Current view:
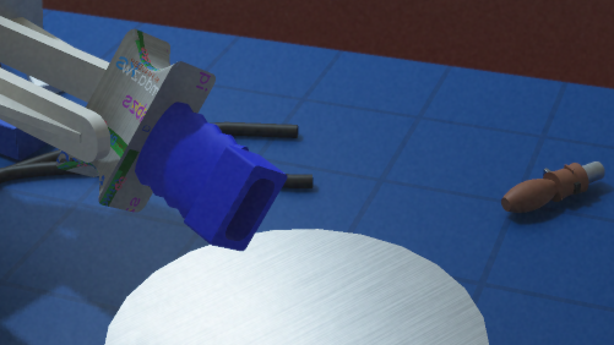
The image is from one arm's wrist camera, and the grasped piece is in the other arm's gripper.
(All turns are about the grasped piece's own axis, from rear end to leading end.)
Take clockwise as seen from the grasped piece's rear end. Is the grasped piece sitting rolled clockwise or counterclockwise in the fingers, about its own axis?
counterclockwise

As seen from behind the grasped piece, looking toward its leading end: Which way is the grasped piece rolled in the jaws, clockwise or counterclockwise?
counterclockwise

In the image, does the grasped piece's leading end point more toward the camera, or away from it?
toward
